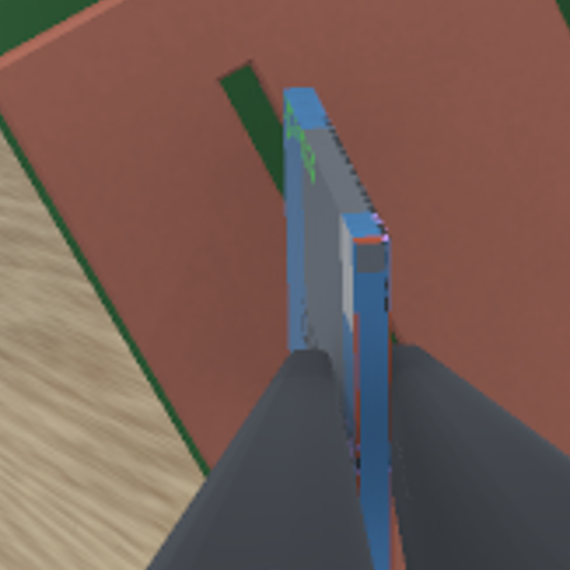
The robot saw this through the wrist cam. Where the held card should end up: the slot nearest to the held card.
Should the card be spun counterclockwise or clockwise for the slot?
Counterclockwise

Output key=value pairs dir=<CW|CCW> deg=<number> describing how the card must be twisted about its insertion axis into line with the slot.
dir=CCW deg=25

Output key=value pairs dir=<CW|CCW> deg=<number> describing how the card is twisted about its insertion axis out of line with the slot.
dir=CW deg=25

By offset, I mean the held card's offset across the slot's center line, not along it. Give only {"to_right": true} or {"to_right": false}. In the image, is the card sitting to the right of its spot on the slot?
{"to_right": false}

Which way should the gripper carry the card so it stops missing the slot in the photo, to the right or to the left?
It should carry it to the right.

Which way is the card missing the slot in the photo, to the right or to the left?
It's missing it to the left.

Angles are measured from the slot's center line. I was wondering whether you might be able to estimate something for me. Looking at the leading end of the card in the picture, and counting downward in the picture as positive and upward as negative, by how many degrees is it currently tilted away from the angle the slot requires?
-3°

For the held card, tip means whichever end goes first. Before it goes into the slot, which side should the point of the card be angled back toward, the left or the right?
It should be angled back toward the left.

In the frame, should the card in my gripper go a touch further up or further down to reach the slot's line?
up

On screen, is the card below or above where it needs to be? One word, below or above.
below
